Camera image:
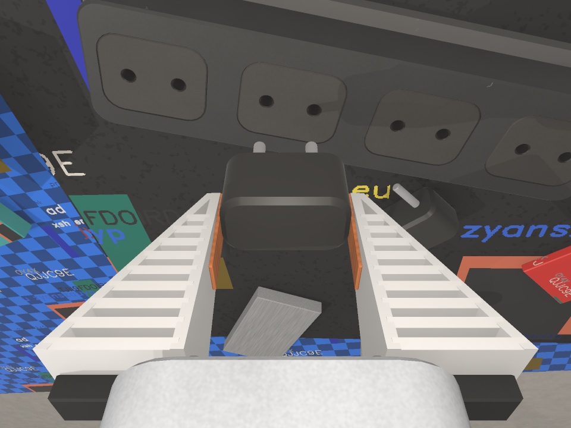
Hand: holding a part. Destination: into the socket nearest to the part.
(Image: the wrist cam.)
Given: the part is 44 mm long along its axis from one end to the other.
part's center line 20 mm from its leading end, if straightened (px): (281, 183)
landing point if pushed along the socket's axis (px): (288, 114)

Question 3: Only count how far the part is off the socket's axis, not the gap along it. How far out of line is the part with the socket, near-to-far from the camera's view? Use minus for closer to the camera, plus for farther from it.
+4 mm

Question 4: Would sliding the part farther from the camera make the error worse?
Yes
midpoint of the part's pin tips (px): (285, 145)

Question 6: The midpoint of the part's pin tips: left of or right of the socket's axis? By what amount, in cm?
0.0 cm

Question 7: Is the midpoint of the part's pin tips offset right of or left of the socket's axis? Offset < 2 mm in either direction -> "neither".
neither
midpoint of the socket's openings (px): (290, 106)
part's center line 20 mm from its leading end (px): (285, 179)

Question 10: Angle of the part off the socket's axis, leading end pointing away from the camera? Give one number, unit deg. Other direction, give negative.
6

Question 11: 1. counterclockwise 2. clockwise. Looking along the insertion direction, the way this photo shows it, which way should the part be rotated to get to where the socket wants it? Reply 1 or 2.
2

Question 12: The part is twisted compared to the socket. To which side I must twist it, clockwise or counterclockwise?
Clockwise

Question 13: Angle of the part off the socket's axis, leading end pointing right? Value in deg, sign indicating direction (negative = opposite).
-3

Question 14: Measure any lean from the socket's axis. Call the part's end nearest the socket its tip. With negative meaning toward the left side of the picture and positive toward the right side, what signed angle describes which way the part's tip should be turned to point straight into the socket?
+3°
